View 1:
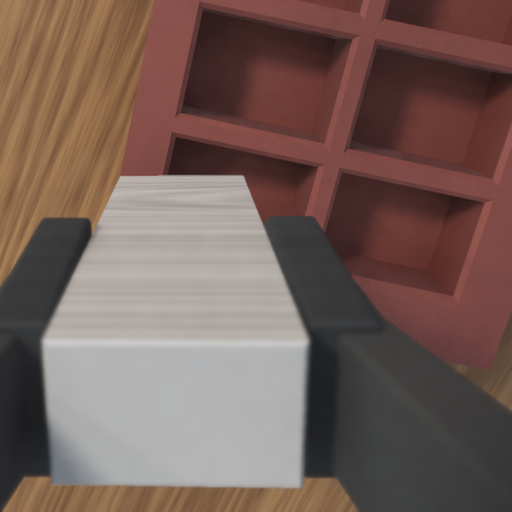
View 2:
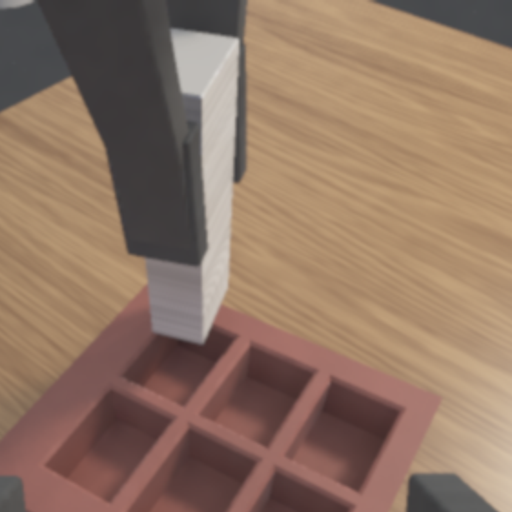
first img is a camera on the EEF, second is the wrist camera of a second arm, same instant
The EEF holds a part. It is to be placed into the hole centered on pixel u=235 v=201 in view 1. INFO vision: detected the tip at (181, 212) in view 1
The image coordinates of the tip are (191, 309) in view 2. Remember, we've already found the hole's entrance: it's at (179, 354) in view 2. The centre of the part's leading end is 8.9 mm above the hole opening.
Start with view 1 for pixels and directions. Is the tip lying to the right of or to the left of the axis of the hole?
Left
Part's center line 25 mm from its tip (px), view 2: (189, 248)
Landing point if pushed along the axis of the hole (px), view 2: (191, 328)
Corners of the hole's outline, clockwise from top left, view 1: (175, 137), (319, 168), (293, 263), (155, 234)

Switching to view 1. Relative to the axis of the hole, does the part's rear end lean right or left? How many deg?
Right, 1°
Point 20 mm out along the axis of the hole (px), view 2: (177, 310)
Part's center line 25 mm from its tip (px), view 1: (180, 249)
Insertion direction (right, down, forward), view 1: [0.05, -0.22, 0.97]
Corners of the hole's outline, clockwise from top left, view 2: (176, 310), (235, 336), (182, 405), (120, 374)

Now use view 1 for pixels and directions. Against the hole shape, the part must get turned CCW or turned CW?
CW

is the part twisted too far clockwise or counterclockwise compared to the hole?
counterclockwise
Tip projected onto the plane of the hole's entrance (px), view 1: (182, 201)

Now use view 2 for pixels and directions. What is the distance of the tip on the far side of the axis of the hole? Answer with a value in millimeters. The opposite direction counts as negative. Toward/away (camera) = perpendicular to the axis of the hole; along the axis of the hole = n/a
+11.5
